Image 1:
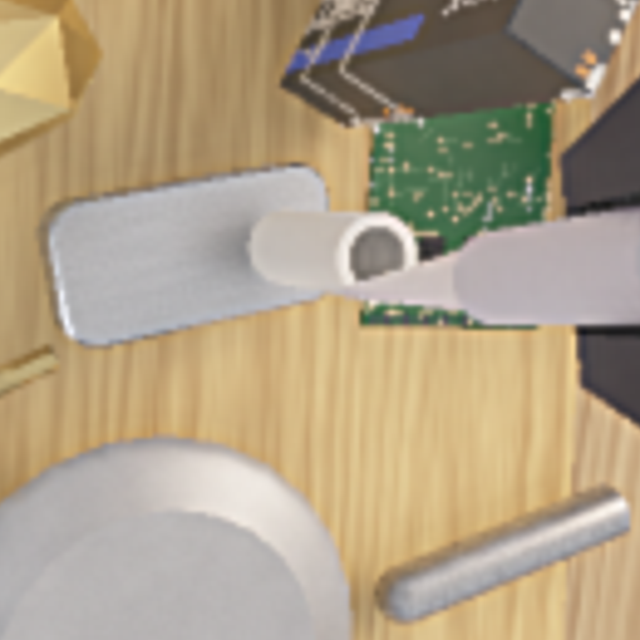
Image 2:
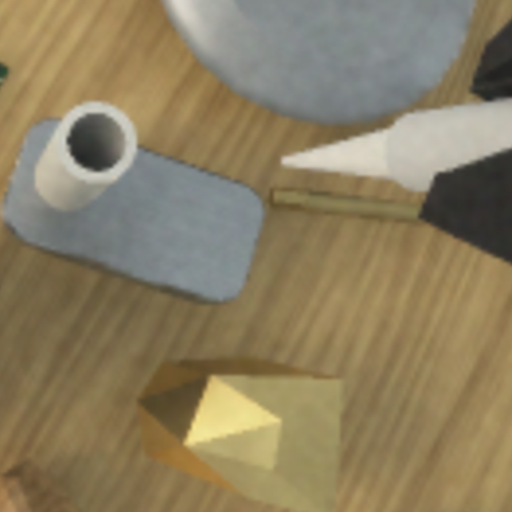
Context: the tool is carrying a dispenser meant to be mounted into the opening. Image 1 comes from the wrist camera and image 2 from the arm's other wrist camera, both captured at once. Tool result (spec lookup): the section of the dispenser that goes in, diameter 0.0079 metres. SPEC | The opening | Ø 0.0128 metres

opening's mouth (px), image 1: [377, 257]
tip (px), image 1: [346, 291]
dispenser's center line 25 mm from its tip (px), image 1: [414, 285]
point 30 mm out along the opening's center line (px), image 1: [458, 267]
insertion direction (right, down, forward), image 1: [-0.36, -0.09, 0.93]
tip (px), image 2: [285, 161]
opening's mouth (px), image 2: [96, 141]
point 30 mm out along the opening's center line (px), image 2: [122, 110]
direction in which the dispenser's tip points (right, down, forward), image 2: [-0.26, 0.03, 0.96]
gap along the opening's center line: 44.0 mm
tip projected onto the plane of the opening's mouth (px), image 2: [215, 196]
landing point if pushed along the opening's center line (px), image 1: [243, 272]

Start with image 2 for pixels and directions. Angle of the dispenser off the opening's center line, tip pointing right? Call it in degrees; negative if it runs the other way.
-2

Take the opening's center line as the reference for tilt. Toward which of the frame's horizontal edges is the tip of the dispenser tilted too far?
Toward the top edge

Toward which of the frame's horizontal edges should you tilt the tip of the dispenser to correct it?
Toward the bottom edge

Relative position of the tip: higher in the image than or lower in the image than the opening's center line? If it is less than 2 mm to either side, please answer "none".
lower

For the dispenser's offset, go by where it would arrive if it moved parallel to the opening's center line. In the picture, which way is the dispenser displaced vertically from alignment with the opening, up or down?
Down
